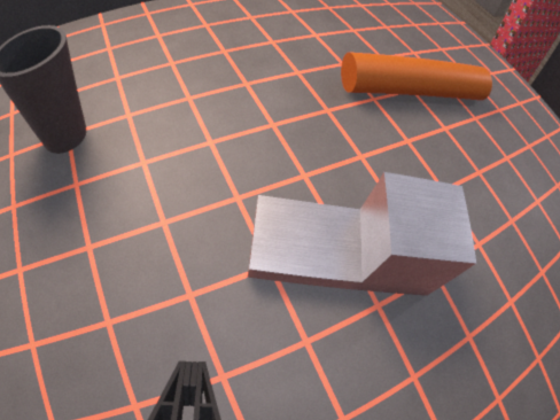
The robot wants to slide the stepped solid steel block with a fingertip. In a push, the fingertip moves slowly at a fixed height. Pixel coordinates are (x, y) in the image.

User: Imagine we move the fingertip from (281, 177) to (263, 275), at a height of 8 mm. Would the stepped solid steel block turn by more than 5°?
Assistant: Yes
